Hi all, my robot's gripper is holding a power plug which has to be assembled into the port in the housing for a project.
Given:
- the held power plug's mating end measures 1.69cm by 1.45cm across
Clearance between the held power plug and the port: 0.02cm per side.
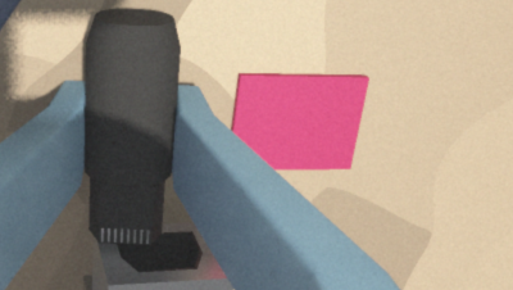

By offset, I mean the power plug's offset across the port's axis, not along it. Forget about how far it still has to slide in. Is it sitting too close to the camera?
No
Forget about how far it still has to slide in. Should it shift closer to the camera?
Yes
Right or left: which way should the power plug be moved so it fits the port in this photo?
right
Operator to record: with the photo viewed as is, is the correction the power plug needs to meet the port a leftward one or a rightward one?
Rightward
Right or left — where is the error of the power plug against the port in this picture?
Left
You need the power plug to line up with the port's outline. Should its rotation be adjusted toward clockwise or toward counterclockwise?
It should be adjusted toward counterclockwise.
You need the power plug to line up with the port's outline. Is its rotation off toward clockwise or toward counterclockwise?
It's off toward clockwise.
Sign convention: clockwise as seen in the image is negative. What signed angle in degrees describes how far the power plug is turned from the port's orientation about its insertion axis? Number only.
-10
